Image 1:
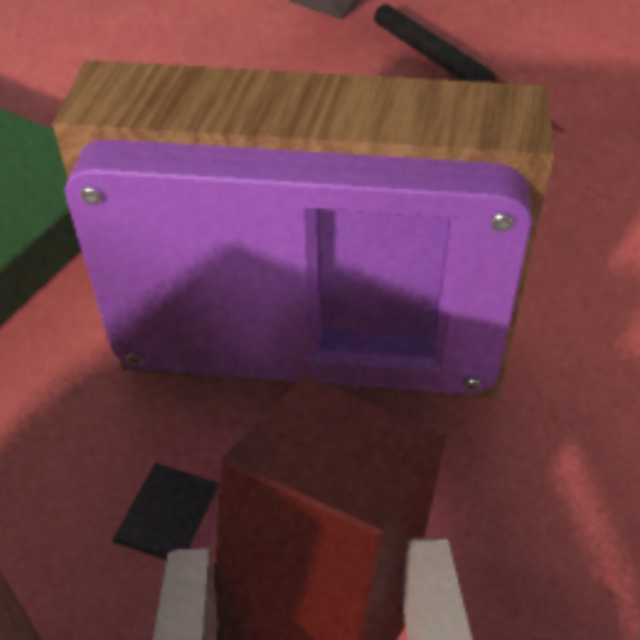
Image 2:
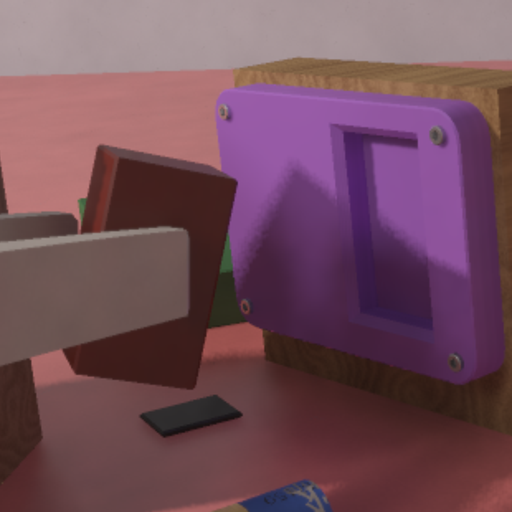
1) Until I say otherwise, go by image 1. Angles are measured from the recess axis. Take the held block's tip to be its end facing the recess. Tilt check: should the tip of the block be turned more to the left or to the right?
left
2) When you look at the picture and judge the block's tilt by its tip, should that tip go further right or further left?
The tip should go further left.
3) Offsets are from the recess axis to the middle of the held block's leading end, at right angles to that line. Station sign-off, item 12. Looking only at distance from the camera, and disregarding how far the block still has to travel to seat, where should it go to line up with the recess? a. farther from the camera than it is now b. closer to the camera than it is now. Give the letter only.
a
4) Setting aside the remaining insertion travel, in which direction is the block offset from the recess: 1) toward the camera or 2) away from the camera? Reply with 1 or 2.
1
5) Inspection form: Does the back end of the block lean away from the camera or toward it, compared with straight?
The back end leans 20° toward the camera.
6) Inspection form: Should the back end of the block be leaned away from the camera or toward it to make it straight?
The back end should be leaned 20° away from the camera.
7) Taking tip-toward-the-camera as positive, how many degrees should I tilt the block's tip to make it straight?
20 degrees
